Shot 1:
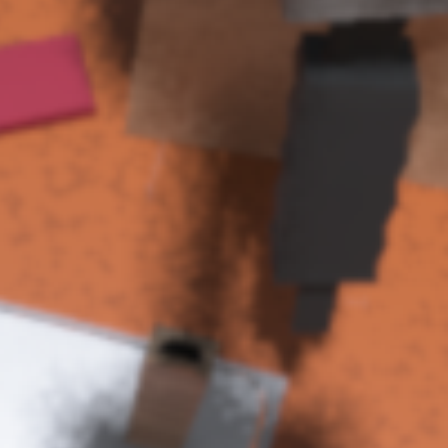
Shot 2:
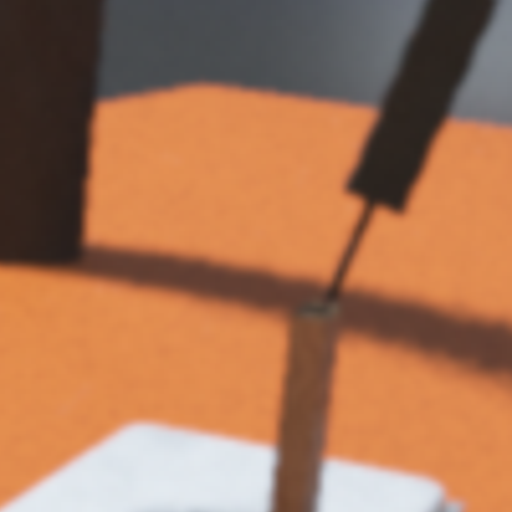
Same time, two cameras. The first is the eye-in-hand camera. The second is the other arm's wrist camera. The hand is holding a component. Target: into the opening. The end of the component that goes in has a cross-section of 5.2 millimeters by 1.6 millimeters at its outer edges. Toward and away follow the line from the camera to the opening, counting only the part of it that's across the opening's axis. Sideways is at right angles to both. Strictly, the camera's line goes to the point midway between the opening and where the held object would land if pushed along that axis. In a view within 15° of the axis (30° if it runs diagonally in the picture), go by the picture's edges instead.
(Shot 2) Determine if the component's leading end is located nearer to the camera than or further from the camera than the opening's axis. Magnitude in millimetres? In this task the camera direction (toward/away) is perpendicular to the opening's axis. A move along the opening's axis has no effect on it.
16.0 mm nearer
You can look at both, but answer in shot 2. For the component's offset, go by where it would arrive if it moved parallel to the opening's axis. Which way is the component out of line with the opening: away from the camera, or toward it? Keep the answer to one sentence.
It is out of line toward the camera.
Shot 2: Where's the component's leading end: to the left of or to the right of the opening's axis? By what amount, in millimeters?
1.6 mm right
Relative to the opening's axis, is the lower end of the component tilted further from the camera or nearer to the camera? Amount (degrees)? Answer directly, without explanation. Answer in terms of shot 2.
5° nearer
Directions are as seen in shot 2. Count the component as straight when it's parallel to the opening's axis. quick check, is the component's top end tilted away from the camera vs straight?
yes
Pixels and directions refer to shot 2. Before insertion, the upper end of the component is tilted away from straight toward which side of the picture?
Right
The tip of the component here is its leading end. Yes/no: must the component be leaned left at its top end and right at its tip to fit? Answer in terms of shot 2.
yes
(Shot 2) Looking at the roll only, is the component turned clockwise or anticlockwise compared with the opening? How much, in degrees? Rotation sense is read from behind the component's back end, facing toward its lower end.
Unclear from this view: somewhere between 1° anticlockwise and 30° anticlockwise. A closer look or another angle would help.
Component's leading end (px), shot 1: (310, 329)
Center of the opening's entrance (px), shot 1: (181, 349)
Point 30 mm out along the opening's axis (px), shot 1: (211, 259)
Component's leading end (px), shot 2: (329, 299)
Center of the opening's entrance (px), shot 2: (317, 308)
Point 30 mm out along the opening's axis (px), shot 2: (340, 106)
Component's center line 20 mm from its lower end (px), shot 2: (388, 166)
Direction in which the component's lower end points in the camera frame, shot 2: [-0.38, 0.89, 0.24]
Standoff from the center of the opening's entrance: 5.2 mm
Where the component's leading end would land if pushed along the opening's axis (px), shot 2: (324, 335)
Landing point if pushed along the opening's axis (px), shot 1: (302, 342)
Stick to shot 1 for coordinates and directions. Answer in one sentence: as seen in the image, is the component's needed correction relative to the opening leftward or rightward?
Its needed correction is leftward.
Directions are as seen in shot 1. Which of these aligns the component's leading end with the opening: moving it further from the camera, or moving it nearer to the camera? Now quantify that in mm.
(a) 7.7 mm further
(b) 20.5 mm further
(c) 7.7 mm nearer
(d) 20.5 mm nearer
c
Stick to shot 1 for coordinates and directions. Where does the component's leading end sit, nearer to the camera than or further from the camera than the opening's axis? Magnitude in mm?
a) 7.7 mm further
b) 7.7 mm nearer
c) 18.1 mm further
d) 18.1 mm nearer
a
